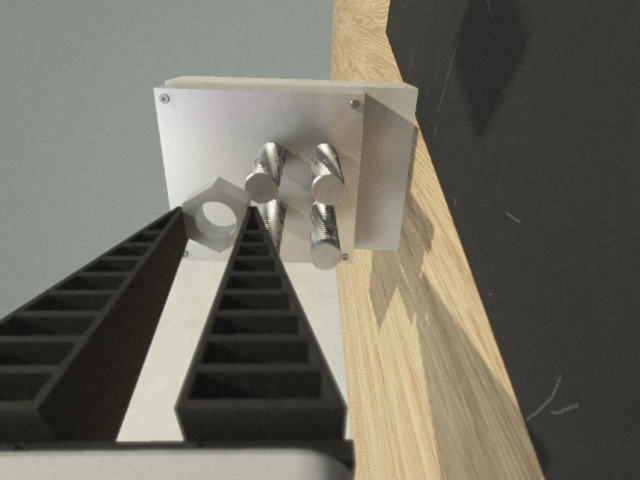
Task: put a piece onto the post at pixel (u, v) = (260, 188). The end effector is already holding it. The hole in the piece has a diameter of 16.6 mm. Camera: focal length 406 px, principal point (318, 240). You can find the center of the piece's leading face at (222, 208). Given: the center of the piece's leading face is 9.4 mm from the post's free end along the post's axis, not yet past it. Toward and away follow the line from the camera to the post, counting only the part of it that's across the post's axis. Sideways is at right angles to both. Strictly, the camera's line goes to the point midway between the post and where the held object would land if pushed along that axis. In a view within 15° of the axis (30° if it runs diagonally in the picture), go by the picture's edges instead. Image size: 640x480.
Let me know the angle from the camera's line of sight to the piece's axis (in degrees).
24

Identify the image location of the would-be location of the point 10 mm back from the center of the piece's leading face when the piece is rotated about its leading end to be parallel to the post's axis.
(217, 217)

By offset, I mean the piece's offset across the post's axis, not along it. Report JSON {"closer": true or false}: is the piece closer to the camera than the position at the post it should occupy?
{"closer": false}

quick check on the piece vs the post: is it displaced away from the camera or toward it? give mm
away from the camera, 12.8 mm

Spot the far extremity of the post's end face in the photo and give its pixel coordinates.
(254, 202)

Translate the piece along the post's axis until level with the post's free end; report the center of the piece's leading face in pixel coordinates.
(226, 201)

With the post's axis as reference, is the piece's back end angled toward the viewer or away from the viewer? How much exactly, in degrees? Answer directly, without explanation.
1° toward
